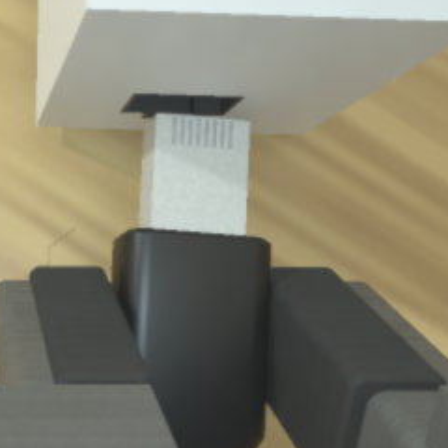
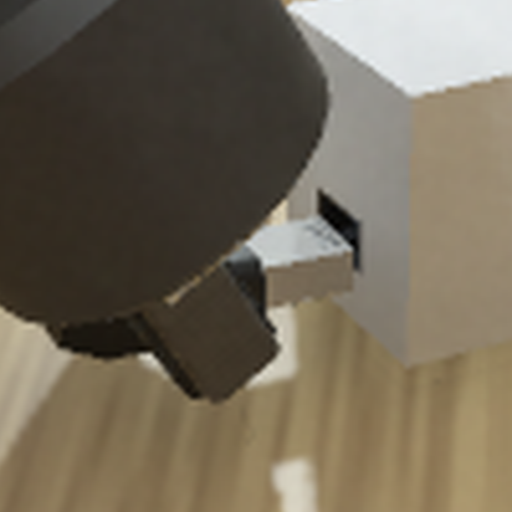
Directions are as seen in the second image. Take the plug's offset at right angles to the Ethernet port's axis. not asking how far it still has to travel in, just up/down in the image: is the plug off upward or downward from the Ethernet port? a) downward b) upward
a
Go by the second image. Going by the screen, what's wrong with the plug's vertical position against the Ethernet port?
It's low
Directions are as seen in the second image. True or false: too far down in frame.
True
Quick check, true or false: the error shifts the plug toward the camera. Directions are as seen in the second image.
True
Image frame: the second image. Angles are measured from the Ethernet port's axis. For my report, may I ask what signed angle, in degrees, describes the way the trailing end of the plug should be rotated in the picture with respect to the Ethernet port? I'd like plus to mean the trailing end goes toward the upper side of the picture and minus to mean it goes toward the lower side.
-2°
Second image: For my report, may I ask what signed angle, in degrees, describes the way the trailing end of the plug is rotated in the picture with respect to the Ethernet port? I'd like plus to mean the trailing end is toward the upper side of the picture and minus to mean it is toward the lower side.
+2°
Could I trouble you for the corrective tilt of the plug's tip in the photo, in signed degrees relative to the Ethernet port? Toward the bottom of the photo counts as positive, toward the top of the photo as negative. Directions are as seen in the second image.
-2°
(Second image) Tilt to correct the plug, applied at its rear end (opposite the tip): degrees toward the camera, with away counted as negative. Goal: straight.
2°
